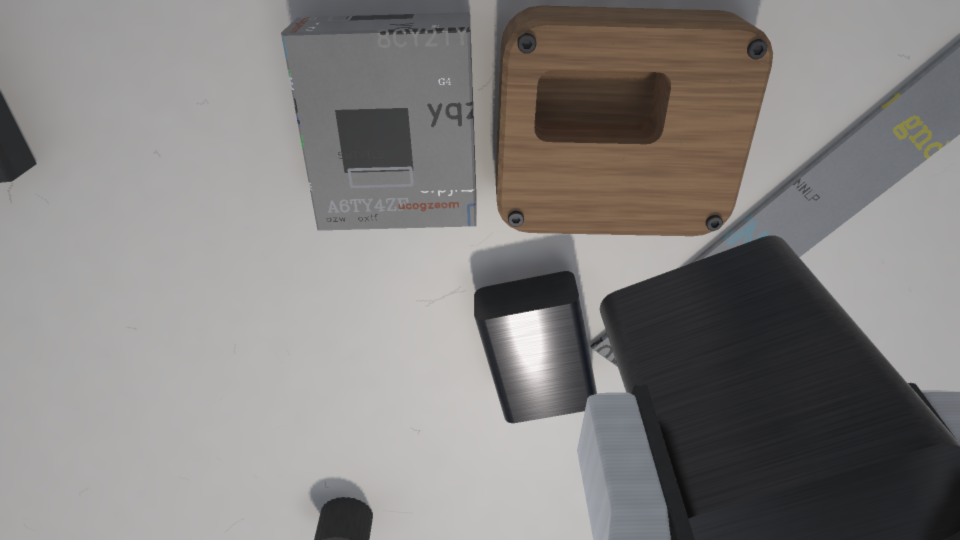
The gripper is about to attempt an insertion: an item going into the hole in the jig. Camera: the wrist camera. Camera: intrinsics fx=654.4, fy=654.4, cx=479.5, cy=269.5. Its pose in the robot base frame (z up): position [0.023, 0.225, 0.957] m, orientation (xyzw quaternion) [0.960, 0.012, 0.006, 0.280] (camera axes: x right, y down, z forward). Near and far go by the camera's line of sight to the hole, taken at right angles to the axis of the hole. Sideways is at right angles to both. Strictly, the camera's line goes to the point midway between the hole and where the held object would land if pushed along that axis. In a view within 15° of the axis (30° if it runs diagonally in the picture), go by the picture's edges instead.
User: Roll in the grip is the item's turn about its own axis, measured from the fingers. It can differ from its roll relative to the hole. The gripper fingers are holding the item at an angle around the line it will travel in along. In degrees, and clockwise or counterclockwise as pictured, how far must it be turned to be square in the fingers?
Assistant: 25 degrees, clockwise
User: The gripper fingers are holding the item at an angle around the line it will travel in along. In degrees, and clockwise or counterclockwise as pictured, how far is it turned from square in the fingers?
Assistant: 25 degrees, counterclockwise
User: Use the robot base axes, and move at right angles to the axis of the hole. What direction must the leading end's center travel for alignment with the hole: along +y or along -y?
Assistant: +y
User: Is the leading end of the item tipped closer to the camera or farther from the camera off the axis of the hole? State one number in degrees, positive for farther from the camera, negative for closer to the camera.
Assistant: -1
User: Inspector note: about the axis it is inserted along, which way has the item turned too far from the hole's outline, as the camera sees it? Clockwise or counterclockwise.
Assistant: counterclockwise
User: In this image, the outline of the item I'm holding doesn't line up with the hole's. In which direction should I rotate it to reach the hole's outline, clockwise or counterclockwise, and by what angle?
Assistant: Clockwise, 25°.
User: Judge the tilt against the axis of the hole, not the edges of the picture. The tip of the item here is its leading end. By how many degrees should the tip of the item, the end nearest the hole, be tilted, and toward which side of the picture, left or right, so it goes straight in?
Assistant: 2° to the right
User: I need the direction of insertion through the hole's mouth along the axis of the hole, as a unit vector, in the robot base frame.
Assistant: [0.00, 0.00, -1.00]
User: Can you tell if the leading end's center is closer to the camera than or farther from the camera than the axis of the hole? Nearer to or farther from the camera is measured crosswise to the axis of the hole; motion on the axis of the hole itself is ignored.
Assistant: Farther
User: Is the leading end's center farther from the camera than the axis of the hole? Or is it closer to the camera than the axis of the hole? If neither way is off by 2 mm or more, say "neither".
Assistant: Farther
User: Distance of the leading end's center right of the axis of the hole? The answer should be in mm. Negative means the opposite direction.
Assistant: 0.1
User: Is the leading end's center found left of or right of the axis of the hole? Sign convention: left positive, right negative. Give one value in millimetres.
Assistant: -0.1
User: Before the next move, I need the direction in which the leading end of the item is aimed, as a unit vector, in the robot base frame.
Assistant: [-0.04, 0.00, -1.00]
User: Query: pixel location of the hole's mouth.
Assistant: (601, 108)
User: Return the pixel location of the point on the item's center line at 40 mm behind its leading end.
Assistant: (802, 492)
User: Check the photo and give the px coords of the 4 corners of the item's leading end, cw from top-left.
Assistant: (594, 298), (784, 229), (800, 310), (624, 370)
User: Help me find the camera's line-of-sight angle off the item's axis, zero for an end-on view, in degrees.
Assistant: 41°
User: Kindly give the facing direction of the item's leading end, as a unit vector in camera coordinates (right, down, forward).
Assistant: [-0.04, -0.54, 0.84]
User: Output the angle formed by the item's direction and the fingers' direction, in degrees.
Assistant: 6°
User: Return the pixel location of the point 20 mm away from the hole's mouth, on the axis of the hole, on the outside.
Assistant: (615, 137)
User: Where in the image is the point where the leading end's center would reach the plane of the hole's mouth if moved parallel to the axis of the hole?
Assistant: (624, 154)
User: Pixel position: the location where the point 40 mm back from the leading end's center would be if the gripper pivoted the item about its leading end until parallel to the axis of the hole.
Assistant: (791, 491)
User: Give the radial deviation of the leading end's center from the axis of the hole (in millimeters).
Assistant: 14.4 mm
